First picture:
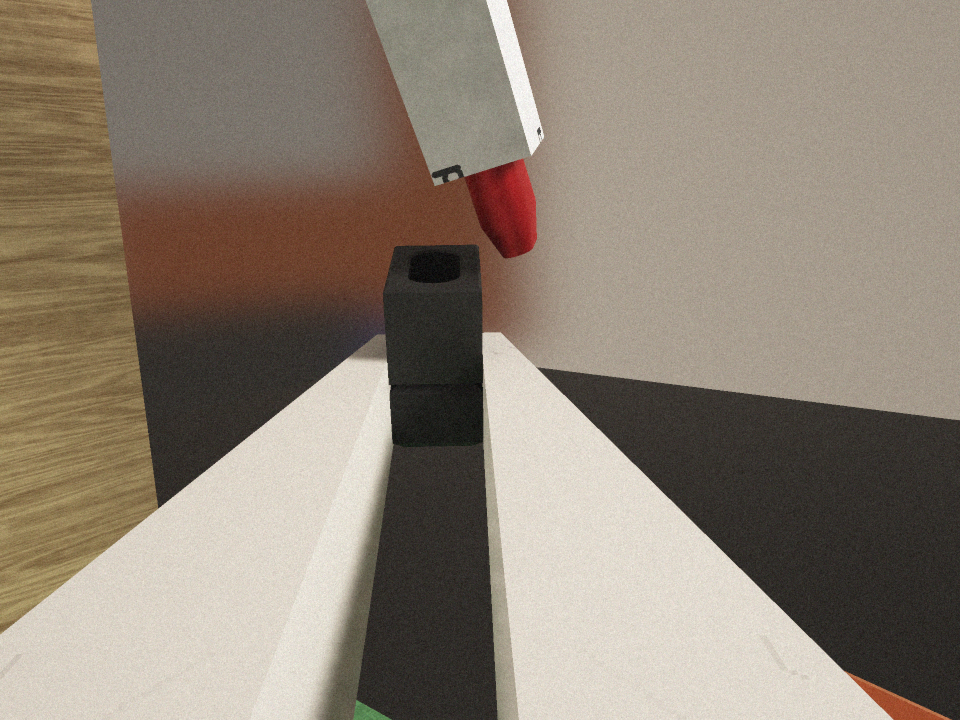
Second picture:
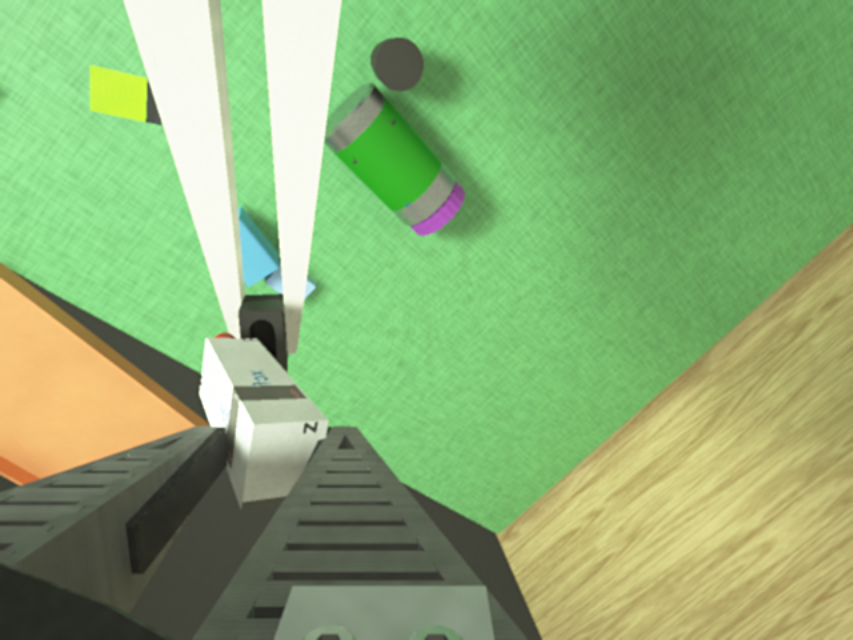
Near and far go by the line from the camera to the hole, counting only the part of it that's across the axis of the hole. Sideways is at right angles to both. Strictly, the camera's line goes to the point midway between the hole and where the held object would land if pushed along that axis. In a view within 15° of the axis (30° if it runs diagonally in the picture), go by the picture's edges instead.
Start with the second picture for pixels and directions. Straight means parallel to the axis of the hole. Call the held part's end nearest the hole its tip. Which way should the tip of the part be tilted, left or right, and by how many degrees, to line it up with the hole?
Right, 18 degrees

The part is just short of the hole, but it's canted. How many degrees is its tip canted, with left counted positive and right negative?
+18°

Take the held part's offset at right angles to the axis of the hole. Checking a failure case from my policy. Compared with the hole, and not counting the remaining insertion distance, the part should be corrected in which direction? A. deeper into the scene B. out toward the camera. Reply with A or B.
B

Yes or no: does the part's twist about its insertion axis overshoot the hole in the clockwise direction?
Yes

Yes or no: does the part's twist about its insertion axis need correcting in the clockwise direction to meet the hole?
No

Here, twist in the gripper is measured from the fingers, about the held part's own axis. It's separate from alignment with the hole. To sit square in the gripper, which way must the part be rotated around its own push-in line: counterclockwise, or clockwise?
It must be rotated counterclockwise, by 14 degrees.

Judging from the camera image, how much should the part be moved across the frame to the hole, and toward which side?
11 mm toward the right
